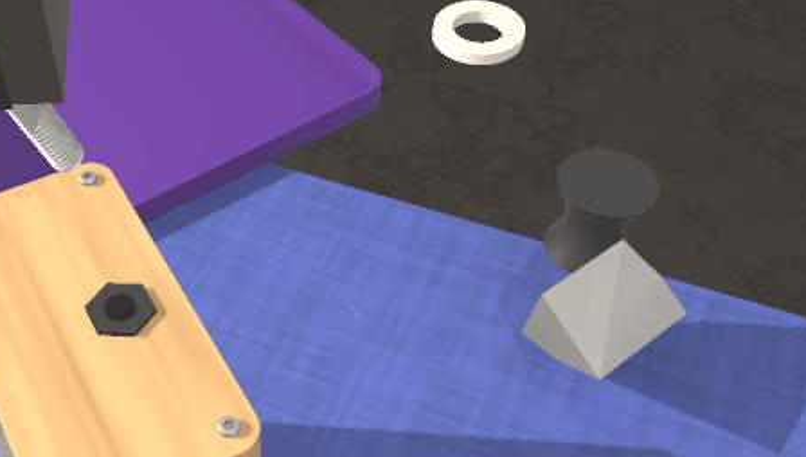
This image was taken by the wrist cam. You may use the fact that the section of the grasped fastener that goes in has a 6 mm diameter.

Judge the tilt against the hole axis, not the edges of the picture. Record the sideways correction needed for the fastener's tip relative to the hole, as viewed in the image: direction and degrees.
Left, 15°
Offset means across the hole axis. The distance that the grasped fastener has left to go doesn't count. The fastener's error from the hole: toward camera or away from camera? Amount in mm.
Away from camera, 2.1 mm.
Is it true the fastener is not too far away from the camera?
No
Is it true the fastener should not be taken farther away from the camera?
Yes
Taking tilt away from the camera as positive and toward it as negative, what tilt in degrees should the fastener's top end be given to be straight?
+16°
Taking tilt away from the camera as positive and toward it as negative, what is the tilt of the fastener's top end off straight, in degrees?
-16°
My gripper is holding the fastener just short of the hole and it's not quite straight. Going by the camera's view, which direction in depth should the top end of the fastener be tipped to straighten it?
Away from the camera
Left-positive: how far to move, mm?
-3.7 mm
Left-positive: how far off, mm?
3.7 mm
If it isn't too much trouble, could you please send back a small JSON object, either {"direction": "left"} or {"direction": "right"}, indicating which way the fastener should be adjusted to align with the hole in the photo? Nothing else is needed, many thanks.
{"direction": "right"}
